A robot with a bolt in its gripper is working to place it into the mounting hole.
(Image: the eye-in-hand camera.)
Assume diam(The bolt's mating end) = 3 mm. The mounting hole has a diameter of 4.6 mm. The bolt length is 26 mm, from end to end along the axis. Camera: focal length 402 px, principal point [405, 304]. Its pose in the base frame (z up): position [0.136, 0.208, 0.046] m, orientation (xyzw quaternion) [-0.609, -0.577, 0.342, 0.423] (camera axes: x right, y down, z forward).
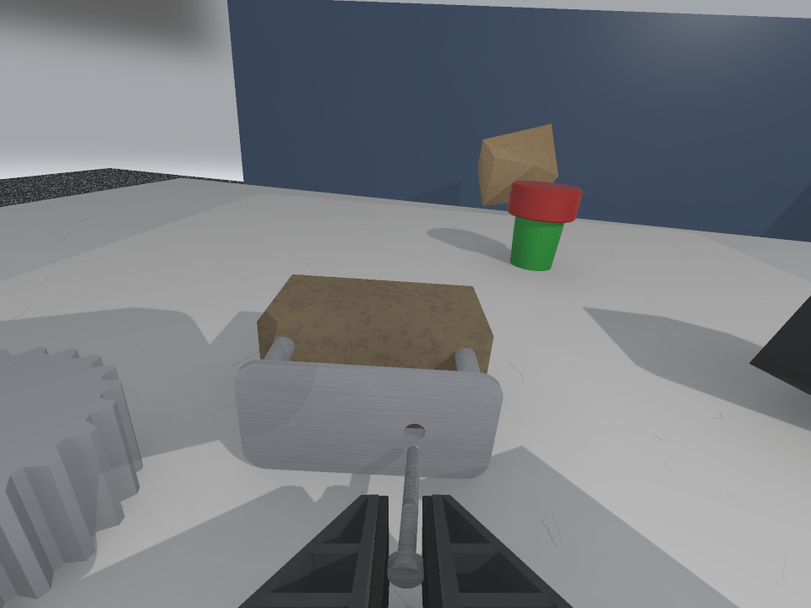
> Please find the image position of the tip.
[414, 450]

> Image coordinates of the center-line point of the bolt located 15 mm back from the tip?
[409, 514]

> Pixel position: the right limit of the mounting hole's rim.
[425, 431]

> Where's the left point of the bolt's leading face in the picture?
[407, 450]

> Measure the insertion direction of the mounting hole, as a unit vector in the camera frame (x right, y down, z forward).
[0.00, -0.41, 0.91]

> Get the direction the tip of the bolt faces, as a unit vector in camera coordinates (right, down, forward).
[0.07, -0.40, 0.91]

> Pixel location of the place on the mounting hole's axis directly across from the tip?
[414, 442]

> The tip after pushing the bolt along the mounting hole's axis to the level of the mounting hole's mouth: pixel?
[414, 440]

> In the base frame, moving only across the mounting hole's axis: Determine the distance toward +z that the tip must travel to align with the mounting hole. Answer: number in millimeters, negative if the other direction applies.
+2.3

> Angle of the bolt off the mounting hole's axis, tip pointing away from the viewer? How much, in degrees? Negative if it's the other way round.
+1

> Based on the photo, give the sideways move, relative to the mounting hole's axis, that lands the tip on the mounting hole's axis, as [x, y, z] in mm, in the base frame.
[0.0, -0.1, 2.3]

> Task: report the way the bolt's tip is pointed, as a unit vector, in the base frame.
[-0.98, 0.17, 0.00]

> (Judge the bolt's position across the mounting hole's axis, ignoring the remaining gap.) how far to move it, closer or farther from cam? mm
closer, 2.3 mm

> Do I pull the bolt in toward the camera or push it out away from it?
Pull it in toward the camera, 2.3 mm.

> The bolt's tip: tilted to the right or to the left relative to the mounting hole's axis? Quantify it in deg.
4 degrees right

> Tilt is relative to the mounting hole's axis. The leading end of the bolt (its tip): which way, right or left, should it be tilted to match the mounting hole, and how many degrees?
Left, 4°

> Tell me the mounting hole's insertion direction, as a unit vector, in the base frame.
[-0.99, 0.10, 0.00]
